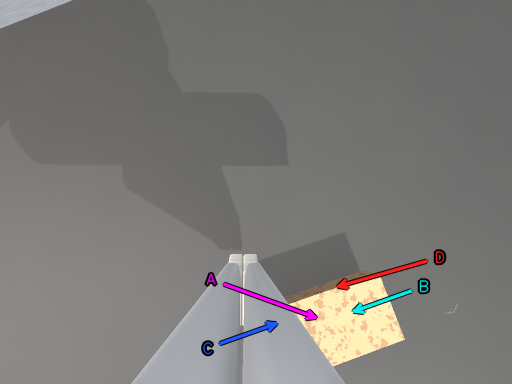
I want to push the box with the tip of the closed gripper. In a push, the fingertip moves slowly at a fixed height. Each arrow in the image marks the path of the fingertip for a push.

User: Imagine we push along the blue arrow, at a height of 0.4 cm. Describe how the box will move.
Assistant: It slides along with almost no turn.
